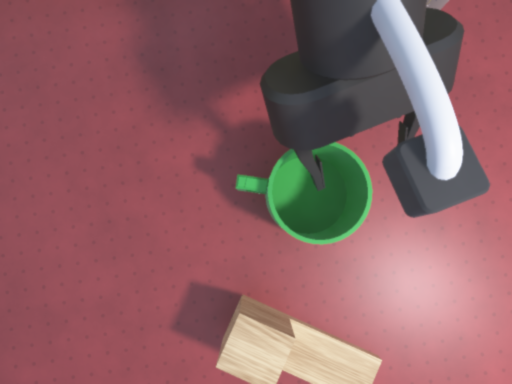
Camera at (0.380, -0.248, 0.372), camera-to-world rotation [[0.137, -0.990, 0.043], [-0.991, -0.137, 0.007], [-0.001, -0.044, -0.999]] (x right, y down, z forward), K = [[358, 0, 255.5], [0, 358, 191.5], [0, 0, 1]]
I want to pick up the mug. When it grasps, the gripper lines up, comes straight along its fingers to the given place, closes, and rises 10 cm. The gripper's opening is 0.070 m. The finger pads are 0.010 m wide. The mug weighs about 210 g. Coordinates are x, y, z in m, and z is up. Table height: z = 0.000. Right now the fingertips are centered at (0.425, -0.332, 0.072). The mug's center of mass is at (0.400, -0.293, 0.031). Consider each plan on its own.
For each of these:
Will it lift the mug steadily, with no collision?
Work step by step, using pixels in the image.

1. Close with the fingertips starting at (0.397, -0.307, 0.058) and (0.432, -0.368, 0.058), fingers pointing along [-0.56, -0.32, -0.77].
Open fingertips: (325, 197) and (398, 167)
Their height above the table: 0.058 m
Way in: clear.
The fingers overlap it by 0.026 m from their tips.
Width at the pads: 0.005 m
Once gripped, the pads press on it about 10° from head-on.
Weight: about 210 g
Center of mass: (305, 193)
The pads can hold that.
Answer: Yes.

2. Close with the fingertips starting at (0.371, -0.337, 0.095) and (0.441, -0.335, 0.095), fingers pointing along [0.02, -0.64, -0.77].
Open fingertips: (368, 235) and (376, 146)
Their height above the table: 0.095 m
Way in: clear.
Between the pads: nothing. They close 0.026 m to the side of it.
Answer: No.

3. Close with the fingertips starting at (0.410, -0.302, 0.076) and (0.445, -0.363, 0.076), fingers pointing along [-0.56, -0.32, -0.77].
Open fingertips: (325, 180) and (403, 149)
Their height above the table: 0.076 m
Way in: clear.
The fingers overlap it by 0.003 m from their tips.
Width at the pads: 0.004 m
Once gripped, the pads press on it head-on.
Weight: about 210 g
Center of mass: (305, 193)
That's more twist than the pads can resist.
Answer: No.

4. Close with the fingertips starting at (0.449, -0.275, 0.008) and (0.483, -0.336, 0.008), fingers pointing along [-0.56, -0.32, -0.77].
Open fingertips: (291, 144) and (354, 119)
Their height above the table: 0.008 m
Way in: clear.
Between the pads: nothing. They close 0.009 m to the side of it.
Answer: No.

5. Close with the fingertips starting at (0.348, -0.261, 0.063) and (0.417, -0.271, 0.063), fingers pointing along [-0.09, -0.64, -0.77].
Open fingertips: (266, 247) and (287, 169)
Their height above the table: 0.063 m
Way in: a finger hits the mug at (277, 163).
Answer: No.
